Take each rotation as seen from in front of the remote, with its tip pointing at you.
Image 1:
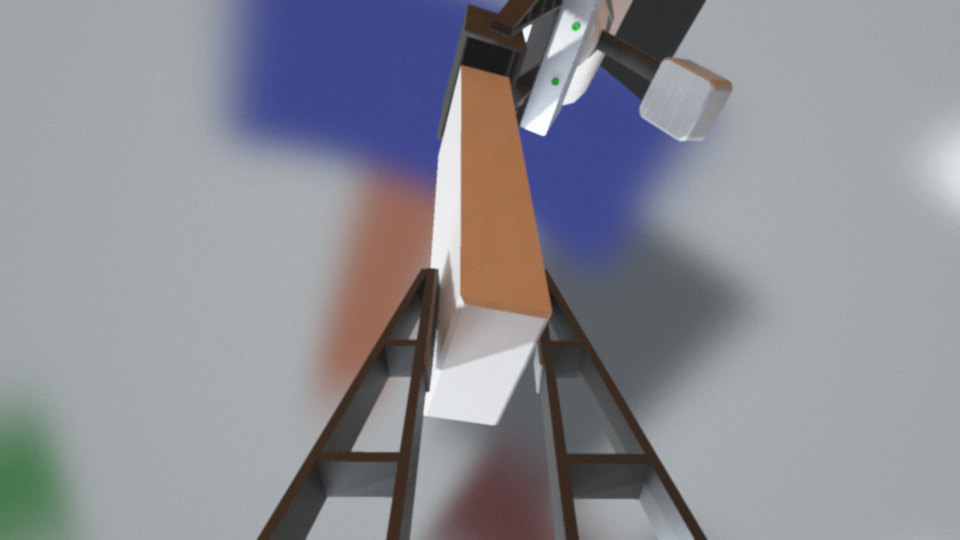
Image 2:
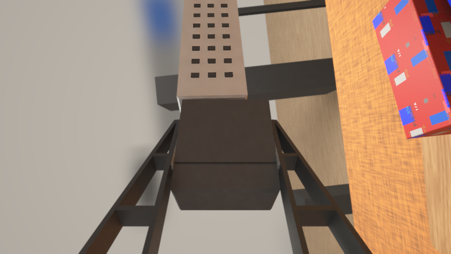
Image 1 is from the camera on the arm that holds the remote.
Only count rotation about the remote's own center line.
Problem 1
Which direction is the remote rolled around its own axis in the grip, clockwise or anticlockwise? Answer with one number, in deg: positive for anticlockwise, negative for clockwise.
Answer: 15

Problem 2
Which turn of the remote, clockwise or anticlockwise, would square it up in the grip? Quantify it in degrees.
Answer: Clockwise, 15 deg
